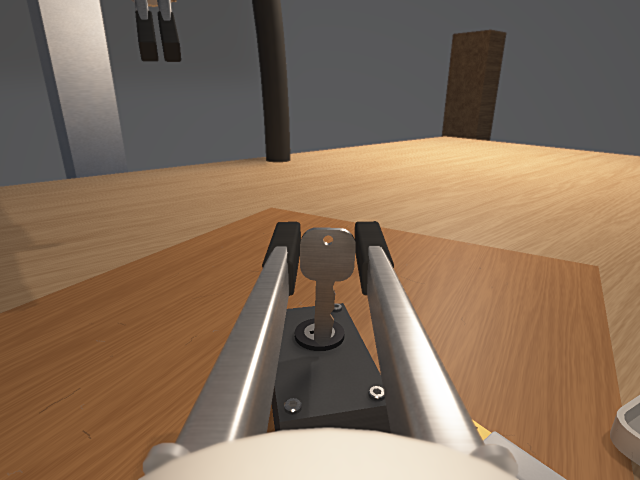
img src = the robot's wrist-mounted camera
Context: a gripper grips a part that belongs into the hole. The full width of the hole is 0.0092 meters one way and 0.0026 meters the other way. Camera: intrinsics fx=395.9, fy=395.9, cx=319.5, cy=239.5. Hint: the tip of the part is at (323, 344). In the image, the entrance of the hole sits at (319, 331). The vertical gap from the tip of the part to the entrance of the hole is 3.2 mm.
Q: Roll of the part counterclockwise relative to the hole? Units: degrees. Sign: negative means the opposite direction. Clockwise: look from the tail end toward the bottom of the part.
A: -13

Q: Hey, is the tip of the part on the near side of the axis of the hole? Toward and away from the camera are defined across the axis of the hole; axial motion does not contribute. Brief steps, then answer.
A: Bottom at (323, 344), hole at (319, 331)
Gap along the axis ≈ 3.2 mm
Pushed straight in, it lands at (323, 351)
Its miss has a component of 19.6 px to the near side
Scale that way ≈ 1.31 px/mm
Offset = 19.6 / 1.31 = 15.0 mm
Final answer: yes
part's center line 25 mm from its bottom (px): (325, 292)
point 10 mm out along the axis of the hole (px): (319, 313)
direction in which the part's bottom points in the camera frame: [-0.04, 0.95, 0.32]
